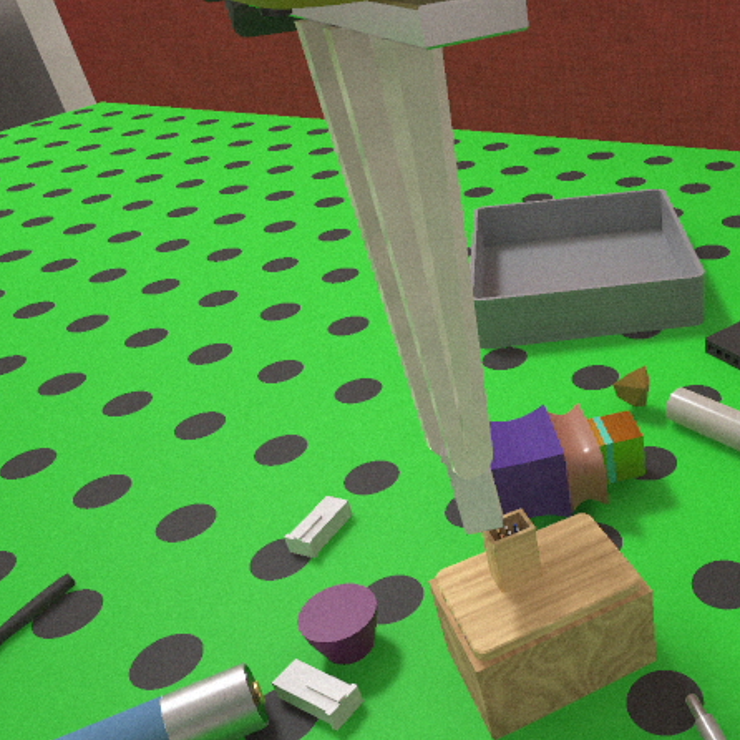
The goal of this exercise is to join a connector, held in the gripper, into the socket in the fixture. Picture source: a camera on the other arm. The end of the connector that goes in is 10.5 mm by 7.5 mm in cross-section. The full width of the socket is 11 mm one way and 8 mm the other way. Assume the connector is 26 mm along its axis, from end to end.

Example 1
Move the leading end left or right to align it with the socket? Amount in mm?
6.2 mm right
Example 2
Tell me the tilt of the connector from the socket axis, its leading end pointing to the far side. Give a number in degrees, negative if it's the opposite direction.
-7.5
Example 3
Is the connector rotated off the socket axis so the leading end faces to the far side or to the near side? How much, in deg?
7.5 degrees to the near side
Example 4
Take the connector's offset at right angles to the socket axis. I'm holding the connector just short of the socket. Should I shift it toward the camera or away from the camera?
I should shift it away from the camera.
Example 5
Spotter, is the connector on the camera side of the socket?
Yes
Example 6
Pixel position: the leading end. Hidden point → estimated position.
x=484, y=524
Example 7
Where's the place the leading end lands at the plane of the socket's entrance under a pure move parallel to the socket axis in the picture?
x=487, y=534
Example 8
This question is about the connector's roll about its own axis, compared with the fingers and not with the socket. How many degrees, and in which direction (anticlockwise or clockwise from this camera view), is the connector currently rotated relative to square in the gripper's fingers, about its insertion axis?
28.8°, clockwise
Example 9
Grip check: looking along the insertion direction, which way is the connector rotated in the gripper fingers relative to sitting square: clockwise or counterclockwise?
Clockwise
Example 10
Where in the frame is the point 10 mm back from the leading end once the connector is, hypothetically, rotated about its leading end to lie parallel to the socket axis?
x=479, y=497
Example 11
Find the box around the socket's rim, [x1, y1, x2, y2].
[484, 511, 530, 541]
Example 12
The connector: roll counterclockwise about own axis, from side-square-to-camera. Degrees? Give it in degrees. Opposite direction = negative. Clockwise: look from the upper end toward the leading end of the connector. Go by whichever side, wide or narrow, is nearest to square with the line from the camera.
-8.4
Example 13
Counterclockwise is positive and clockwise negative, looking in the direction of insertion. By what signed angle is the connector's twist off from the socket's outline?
-20.2°
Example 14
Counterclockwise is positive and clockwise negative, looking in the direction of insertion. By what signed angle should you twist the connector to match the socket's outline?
+20.2°
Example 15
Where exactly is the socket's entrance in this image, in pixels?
x=507, y=526
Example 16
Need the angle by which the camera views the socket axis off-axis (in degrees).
49.0
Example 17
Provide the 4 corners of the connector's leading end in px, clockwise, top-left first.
x=466, y=520, x=502, y=513, x=503, y=527, x=466, y=535
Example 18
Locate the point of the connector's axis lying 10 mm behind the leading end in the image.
x=476, y=495
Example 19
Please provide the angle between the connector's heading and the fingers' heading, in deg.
8.2
